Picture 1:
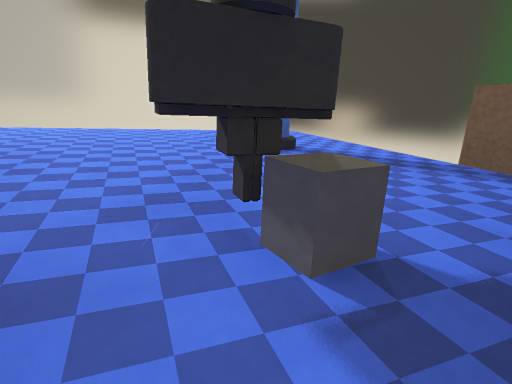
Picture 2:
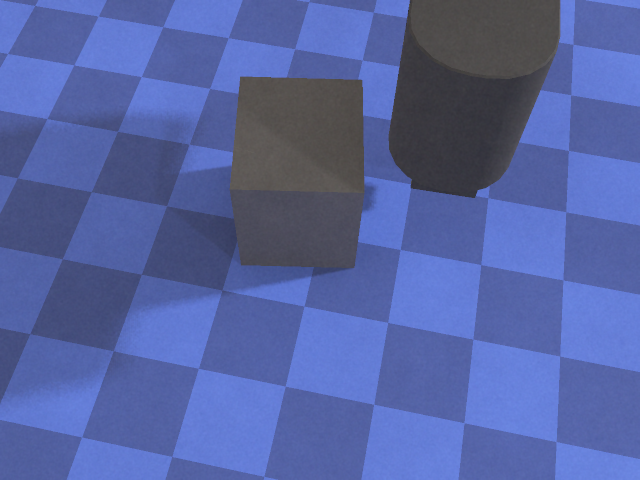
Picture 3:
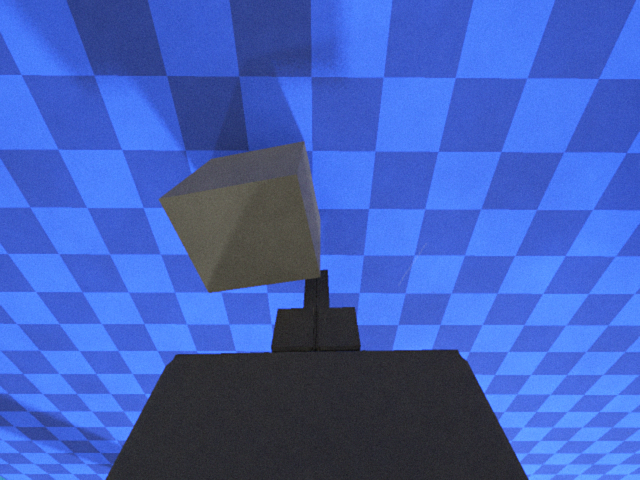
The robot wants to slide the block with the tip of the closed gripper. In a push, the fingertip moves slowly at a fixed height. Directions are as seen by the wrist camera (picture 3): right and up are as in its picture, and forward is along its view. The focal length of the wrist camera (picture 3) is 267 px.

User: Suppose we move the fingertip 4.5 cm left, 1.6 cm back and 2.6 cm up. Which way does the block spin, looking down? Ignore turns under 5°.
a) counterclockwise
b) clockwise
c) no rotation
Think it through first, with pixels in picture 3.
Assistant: The push goes from (317, 281) to (225, 234).
In picture 3, it goes mostly left.
The center of mass is at (260, 211). Projected to the push's height, it's at (262, 205).
The push's line passes below the center of mass.
Pushing left, below the center of mass, turns it clockwise.
Answer: b

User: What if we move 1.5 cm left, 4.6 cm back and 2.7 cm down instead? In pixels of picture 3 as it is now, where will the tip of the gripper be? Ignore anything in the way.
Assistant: (278, 370)

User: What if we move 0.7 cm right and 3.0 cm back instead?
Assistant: (332, 292)

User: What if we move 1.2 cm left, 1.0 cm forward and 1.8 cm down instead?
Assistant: (298, 309)
